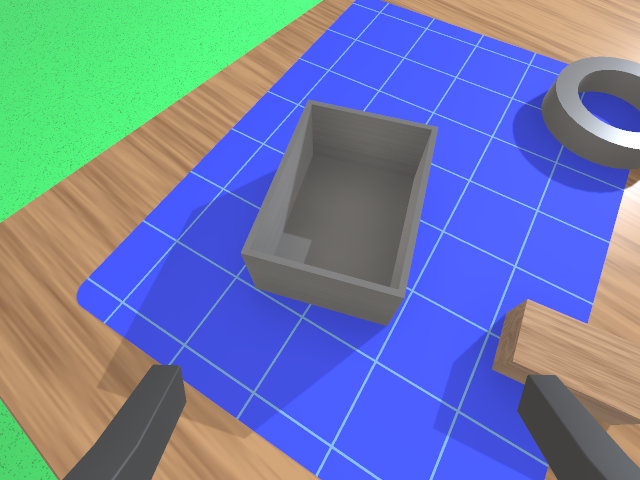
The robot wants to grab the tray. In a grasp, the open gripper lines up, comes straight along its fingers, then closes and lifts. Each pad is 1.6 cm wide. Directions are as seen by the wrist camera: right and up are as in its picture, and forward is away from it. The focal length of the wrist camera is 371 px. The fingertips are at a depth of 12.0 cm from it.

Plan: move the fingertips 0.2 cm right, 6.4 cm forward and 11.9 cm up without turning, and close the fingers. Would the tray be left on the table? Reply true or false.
true

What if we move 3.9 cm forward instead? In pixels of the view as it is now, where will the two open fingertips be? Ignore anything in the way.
(216, 349) and (472, 356)

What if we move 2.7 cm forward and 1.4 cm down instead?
(208, 393) and (484, 401)

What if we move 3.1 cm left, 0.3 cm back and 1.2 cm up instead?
(83, 349) and (429, 358)

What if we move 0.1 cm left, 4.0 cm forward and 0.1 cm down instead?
(216, 351) and (468, 358)

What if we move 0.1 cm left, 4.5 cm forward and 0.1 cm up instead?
(217, 342) and (463, 348)

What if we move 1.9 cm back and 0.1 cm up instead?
(157, 408) and (561, 419)
